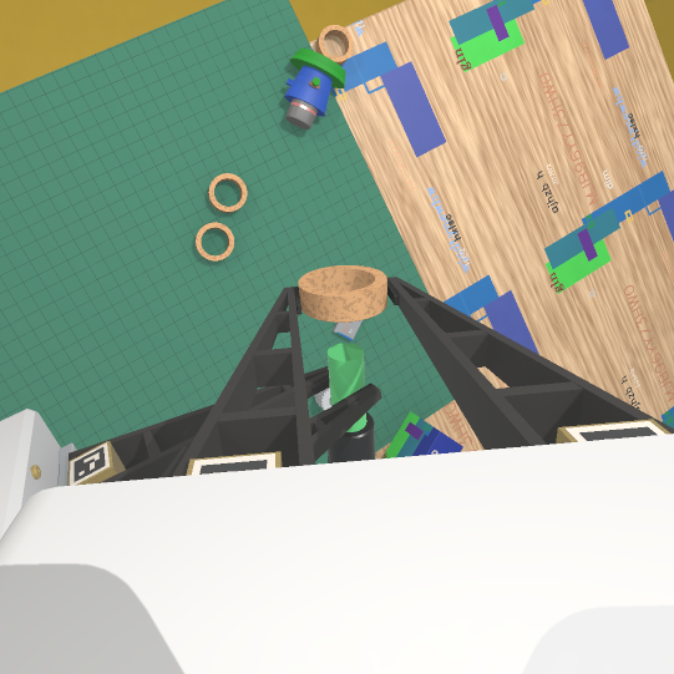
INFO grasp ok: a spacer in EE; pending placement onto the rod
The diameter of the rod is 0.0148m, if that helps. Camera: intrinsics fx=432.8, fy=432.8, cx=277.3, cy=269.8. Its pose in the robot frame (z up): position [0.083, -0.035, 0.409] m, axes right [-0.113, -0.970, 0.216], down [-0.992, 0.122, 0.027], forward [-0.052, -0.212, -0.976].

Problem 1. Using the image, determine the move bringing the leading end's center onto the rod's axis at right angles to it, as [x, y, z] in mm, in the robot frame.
[-1.4, 2.2, 4.7]
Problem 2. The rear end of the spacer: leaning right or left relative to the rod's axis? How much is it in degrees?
0.0°
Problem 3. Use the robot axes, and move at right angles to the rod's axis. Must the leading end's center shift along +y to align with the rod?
yes
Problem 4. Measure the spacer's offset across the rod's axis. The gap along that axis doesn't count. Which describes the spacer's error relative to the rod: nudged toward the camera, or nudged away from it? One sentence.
It's nudged away from the camera.
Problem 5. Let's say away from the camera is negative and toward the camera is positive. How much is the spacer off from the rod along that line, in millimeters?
-5.3 mm
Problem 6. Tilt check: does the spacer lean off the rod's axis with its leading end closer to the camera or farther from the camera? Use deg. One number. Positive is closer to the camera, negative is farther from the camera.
-0.1
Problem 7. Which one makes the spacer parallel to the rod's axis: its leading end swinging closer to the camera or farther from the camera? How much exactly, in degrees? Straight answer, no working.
0.1° closer
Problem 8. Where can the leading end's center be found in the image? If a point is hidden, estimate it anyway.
(343, 303)
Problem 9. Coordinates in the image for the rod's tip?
(345, 351)
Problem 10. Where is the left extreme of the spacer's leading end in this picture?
(300, 305)
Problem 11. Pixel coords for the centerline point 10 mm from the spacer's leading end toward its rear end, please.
(342, 280)
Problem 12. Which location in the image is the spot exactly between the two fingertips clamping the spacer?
(340, 286)
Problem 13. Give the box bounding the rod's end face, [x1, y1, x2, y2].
[327, 342, 363, 361]
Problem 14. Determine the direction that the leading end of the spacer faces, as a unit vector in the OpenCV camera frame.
[0.10, 0.94, 0.32]
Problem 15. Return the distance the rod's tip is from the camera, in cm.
18.3 cm
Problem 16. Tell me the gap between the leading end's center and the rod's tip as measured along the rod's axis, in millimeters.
19.1
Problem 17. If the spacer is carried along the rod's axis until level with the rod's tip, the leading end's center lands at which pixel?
(345, 345)
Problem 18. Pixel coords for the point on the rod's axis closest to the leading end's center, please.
(342, 309)
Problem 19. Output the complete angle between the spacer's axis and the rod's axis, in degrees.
0.1
